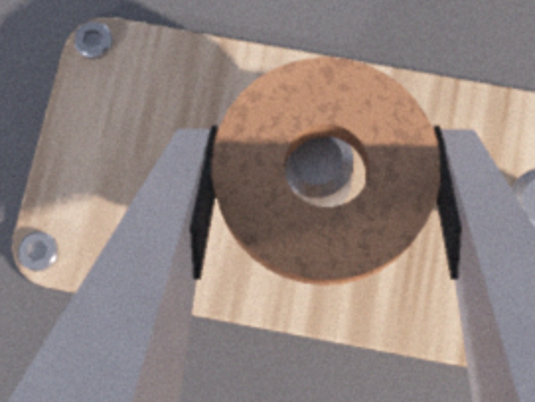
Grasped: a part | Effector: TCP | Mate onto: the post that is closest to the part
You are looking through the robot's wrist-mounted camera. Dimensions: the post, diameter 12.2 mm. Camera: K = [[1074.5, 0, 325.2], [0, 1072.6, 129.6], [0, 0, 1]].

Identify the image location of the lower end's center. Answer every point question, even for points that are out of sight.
(324,176)
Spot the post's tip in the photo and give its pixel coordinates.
(316,158)
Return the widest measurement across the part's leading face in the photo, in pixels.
219
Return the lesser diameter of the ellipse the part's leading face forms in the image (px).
211
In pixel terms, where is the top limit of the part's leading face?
(324,72)
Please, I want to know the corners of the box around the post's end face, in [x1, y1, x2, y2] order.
[289, 133, 342, 184]
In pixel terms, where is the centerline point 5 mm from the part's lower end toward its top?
(326,168)
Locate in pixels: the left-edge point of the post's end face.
(289,158)
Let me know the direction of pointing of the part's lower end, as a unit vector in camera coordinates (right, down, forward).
[-0.04, 0.27, 0.96]
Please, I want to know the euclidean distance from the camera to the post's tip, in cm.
17.2 cm
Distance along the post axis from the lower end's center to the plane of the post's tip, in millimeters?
Hard to tell from nearly end-on: probably 0 to 18 mm. A look from the side would settle it.
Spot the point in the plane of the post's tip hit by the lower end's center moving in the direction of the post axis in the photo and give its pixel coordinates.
(324,181)
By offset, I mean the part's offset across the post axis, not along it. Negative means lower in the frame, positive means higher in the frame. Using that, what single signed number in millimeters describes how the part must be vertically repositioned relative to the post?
+3.7 mm
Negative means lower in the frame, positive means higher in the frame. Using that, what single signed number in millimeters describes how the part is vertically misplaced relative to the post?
-3.7 mm
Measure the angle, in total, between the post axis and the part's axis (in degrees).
2
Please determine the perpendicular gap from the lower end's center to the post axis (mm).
3.9
